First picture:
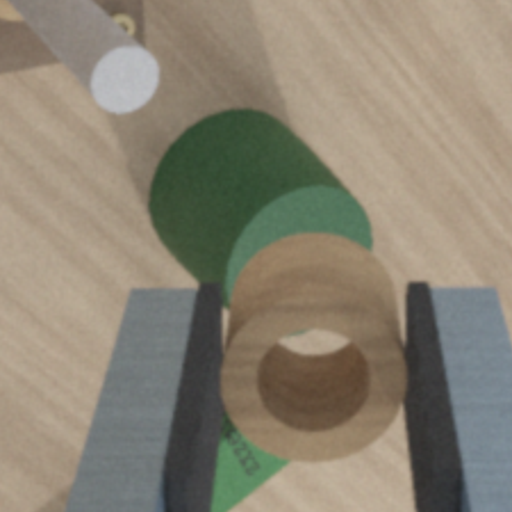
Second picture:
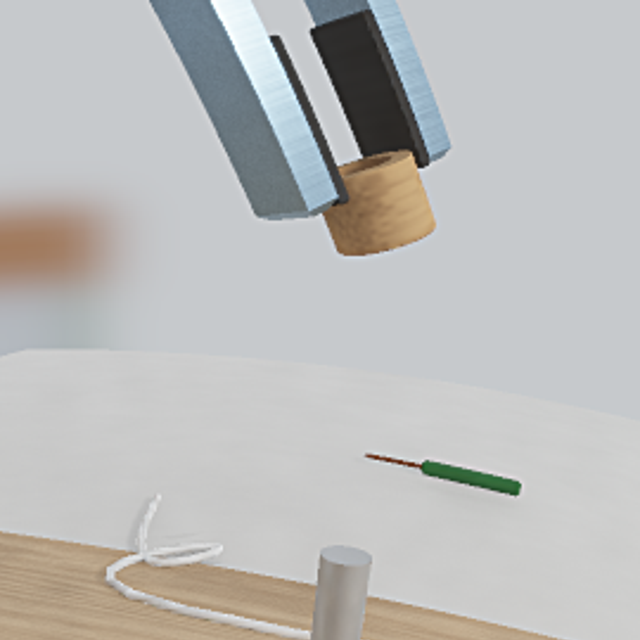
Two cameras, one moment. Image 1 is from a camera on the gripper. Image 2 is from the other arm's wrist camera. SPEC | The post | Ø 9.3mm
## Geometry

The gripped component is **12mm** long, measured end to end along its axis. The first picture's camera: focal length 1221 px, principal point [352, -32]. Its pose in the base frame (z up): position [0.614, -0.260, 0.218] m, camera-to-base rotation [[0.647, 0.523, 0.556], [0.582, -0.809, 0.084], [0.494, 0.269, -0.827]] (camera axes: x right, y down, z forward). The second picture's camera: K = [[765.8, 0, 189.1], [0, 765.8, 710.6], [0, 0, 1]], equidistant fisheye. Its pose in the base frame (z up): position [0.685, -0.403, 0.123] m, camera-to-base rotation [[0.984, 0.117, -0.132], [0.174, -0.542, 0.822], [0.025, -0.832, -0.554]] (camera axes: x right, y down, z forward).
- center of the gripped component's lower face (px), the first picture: [314, 308]
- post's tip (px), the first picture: [125, 79]
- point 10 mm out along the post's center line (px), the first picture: [152, 107]
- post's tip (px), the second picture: [346, 555]
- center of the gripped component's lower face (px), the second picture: [386, 238]
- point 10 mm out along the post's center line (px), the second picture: [352, 501]
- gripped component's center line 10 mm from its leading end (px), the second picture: [365, 179]
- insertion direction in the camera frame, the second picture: [-0.03, 0.83, 0.55]
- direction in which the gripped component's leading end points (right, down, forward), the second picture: [0.41, 0.64, 0.65]
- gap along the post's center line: 54.8 mm
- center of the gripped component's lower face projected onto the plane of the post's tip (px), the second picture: [354, 561]
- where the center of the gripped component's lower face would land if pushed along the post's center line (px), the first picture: [121, 101]
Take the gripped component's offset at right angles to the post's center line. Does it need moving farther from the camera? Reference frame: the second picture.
Yes.
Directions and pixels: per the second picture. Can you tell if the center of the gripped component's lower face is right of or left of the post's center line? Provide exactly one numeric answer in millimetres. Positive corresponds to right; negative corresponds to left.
1.6
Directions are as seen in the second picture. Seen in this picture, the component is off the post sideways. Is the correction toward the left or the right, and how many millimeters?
Toward the left, 1.6 mm
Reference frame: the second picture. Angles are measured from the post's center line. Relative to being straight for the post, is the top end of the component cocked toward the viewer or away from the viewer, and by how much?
Toward the viewer, 18°
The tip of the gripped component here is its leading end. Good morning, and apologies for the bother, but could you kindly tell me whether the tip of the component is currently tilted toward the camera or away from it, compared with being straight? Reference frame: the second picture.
Away
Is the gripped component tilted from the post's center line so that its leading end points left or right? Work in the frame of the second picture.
right
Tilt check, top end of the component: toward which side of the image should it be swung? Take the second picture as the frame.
Right
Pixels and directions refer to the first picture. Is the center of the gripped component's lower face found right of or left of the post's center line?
left
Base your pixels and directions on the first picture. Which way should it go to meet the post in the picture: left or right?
Right
